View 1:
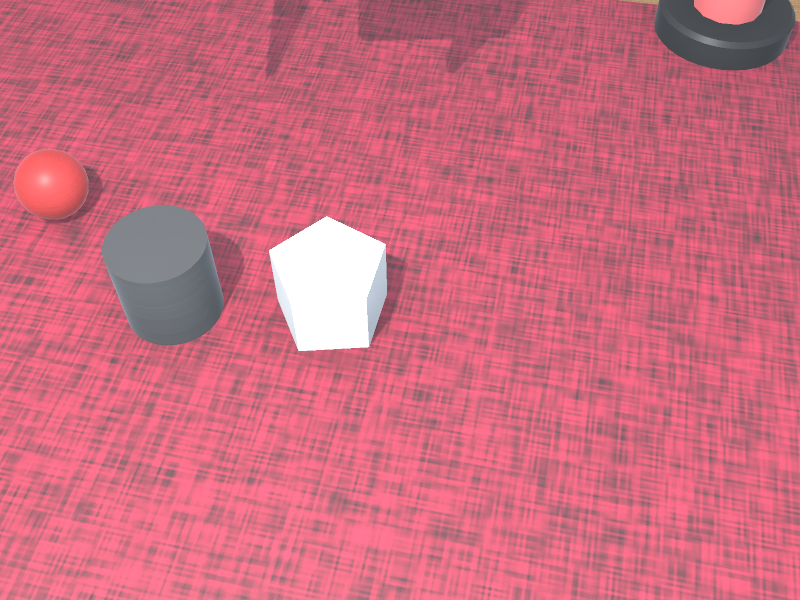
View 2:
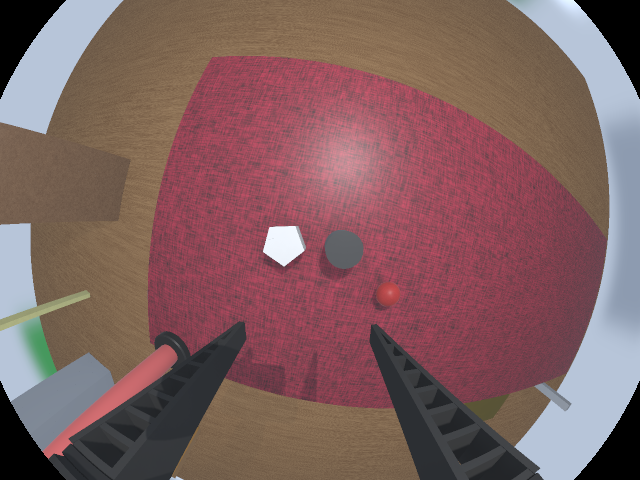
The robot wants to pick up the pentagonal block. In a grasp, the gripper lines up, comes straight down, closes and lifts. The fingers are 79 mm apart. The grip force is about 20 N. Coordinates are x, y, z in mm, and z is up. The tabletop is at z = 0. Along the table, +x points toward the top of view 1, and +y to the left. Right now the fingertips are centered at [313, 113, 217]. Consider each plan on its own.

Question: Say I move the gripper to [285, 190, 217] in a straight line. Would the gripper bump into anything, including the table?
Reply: No

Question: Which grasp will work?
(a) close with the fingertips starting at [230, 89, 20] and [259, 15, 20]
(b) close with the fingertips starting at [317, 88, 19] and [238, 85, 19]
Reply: (b)

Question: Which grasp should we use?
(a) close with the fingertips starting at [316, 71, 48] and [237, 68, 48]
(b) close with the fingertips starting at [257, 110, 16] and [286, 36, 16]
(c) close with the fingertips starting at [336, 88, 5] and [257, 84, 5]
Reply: (b)

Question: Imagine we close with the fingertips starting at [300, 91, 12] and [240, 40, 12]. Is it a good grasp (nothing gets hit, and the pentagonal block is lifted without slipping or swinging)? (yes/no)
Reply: yes

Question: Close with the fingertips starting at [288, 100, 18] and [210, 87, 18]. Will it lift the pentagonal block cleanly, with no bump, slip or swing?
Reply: No

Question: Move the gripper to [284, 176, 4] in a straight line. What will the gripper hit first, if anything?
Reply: The cylinder

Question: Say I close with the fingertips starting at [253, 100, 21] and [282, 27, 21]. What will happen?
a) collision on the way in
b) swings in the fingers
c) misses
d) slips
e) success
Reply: e

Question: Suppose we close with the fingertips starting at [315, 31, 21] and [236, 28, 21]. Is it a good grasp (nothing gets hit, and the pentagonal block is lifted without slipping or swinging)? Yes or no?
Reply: No

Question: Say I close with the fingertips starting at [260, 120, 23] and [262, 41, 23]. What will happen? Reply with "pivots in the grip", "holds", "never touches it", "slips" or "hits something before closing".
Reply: holds

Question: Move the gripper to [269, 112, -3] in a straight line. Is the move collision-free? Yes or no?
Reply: No
